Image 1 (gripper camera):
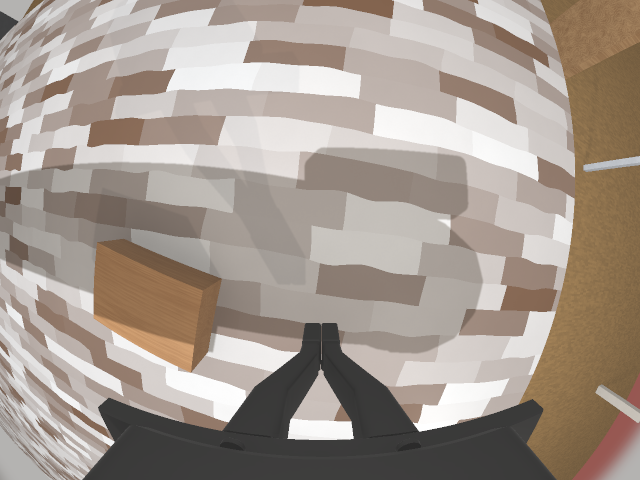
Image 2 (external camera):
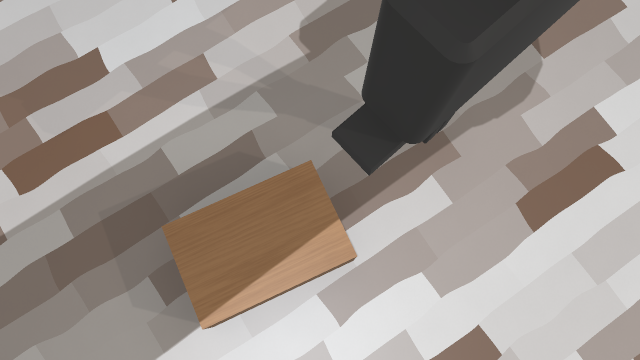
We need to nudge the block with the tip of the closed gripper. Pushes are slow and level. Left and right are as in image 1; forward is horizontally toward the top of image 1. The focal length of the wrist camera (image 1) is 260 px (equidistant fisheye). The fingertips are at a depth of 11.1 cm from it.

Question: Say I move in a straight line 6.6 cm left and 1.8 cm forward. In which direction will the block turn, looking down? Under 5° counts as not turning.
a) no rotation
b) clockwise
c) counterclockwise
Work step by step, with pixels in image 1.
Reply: The push goes from (321, 337) to (182, 293).
In image 1, it goes mostly left.
The center of mass is at (150, 301). Projected to the push's height, it's at (142, 305).
The push's line passes above the center of mass.
Pushing left, above the center of mass, turns it counterclockwise.
Answer: c

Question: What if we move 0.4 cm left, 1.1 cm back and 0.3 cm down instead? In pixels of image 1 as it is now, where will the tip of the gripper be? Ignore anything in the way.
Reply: (313, 354)

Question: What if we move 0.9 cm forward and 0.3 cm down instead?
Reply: (321, 316)

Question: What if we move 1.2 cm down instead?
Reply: (321, 327)
